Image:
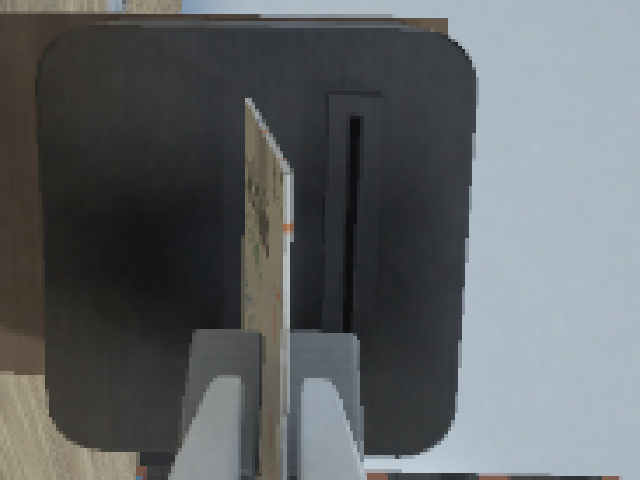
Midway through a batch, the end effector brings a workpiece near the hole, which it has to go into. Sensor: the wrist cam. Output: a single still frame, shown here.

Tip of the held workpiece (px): (246, 251)
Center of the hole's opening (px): (349, 271)
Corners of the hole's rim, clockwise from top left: (350, 121), (360, 122), (348, 411), (339, 411)
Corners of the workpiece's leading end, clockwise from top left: (245, 106), (250, 106), (247, 386), (242, 386)
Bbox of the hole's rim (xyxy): [339, 121, 360, 411]
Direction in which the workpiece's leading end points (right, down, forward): [-0.04, -0.26, 0.96]
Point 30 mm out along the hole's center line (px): (361, 317)
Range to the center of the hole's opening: 20.4 cm
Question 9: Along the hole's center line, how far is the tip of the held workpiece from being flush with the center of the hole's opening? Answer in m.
Can't tell exactly when looking along the axis: probably 0.0000 to 0.0070 m. A side view would settle it.
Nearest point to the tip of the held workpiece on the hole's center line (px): (349, 272)
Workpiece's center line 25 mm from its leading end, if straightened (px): (242, 285)
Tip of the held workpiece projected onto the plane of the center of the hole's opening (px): (246, 250)
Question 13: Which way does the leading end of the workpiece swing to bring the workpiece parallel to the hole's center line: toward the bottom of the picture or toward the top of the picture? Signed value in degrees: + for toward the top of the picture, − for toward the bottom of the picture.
0
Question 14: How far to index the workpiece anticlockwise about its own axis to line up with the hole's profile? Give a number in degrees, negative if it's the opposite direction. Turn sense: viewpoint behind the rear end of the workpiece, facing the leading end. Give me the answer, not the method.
0
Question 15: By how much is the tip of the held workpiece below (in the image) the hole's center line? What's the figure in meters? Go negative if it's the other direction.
-0.0037
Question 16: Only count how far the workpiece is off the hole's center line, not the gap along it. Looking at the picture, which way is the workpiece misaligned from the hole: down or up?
Up
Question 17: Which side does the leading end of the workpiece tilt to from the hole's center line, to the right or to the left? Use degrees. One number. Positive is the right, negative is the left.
-4
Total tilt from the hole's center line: 4 deg
